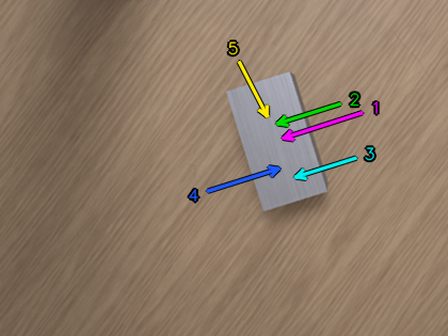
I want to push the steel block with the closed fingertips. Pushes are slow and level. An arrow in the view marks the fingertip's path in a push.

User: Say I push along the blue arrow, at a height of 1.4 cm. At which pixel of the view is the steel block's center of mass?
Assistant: (279, 139)

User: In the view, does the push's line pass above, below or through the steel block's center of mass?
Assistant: Below it

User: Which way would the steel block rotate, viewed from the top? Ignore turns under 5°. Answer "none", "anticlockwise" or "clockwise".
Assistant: anticlockwise
